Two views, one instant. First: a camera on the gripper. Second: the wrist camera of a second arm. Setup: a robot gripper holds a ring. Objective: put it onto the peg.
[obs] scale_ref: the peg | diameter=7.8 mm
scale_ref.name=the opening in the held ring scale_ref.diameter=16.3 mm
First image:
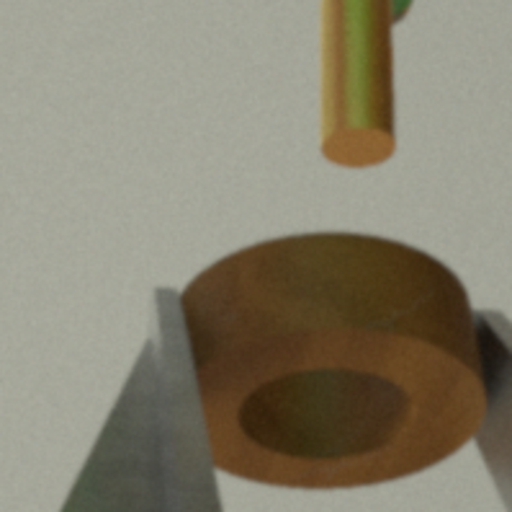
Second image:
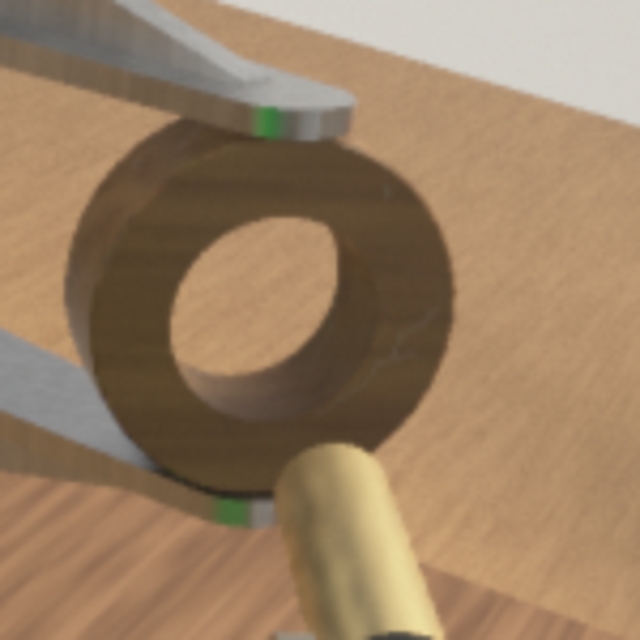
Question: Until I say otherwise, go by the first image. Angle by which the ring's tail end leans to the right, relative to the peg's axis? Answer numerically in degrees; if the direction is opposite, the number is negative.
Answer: 4
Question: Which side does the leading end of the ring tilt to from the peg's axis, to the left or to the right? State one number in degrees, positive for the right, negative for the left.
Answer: -4
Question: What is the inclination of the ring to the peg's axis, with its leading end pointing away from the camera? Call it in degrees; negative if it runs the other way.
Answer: 8
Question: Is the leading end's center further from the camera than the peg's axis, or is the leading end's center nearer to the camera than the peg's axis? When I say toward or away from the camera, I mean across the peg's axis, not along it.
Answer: Nearer
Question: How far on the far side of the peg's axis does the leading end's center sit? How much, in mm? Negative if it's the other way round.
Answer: -3
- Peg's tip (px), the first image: (358, 148)
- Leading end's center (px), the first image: (318, 321)
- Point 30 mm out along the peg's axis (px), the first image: (361, 407)
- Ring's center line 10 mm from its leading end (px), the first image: (324, 408)
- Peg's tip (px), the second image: (331, 496)
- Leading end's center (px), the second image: (274, 321)
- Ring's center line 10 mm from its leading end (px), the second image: (242, 282)
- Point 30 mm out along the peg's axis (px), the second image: (284, 344)
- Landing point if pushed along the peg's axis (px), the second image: (308, 432)
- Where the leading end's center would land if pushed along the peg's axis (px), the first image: (318, 133)
